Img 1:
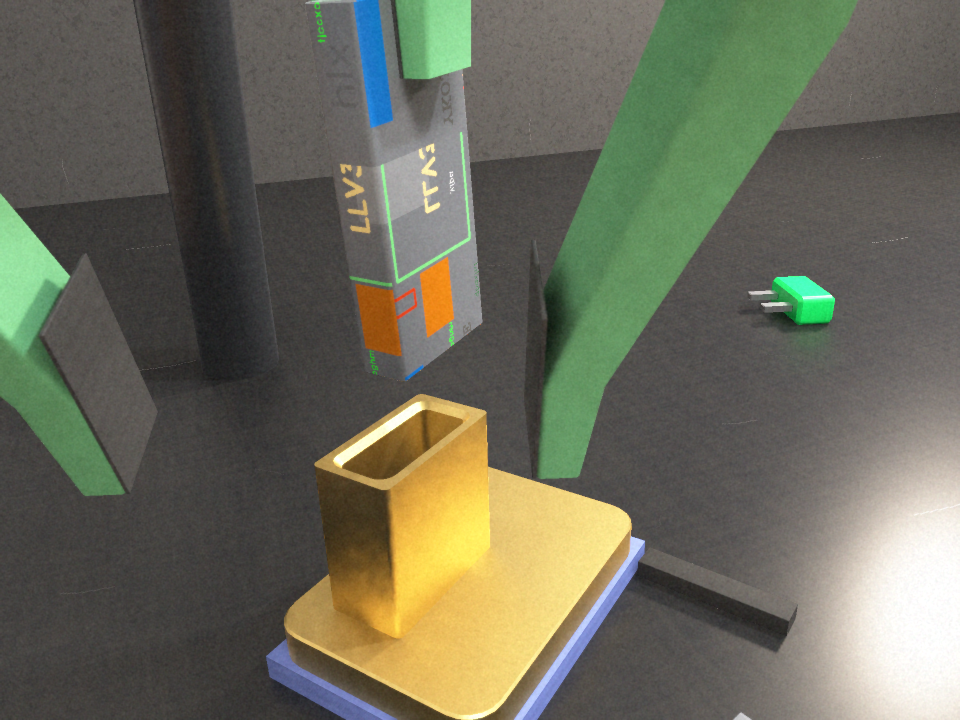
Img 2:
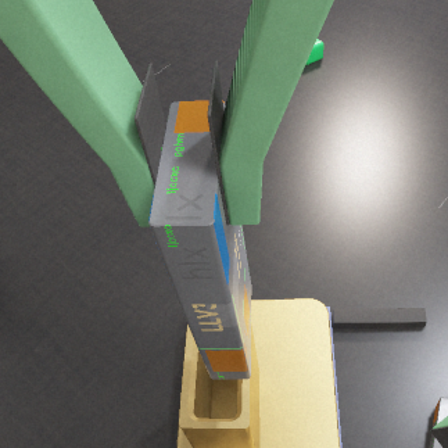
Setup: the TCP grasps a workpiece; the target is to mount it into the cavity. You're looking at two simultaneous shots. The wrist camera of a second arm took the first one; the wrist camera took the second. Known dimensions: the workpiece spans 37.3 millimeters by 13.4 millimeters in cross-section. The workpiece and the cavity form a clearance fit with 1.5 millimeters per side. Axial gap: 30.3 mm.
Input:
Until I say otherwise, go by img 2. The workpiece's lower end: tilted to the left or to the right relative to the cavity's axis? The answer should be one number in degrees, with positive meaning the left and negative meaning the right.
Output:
-1
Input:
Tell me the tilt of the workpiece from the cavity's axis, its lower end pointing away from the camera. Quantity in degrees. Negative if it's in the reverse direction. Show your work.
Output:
Lower end at [231, 329]
50 mm back along its center line: [210, 248]
If it were straight, that would be at [211, 235]
The difference has a component of 12.0 px nearer to the camera
At about 2.82 px/mm, that's 12.0 / 2.82 = 4.3 mm
Its upper end leans asin(4.3 / 50) = 5° that way, so its lower end points further from the camera
=> +5
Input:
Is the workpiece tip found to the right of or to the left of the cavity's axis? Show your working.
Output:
Lower end at [231, 329], cavity at [216, 369]
Gap along the axis ≈ 30.3 mm
Pushed straight in, it lands at [240, 368]
Its miss has a component of 23.5 px to the right
Scale that way ≈ 2.58 px/mm
Offset = 23.5 / 2.58 = 9.1 mm
=> Right
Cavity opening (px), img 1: [405, 436]
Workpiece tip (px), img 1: [426, 345]
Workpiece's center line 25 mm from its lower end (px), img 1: [416, 258]
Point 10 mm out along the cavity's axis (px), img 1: [402, 406]
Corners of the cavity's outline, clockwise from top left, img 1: [336, 461], [423, 402], [466, 414], [383, 477]
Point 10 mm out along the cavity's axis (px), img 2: [212, 357]
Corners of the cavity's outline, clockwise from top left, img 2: [199, 325], [238, 325], [236, 416], [192, 416]
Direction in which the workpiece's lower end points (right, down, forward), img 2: [0.01, 0.71, 0.70]
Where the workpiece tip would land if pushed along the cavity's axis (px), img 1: [432, 443]
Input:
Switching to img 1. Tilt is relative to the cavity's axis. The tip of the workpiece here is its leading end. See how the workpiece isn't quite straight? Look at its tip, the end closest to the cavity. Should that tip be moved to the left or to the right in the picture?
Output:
Left
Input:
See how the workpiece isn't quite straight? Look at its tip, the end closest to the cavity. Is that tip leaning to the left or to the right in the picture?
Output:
Right
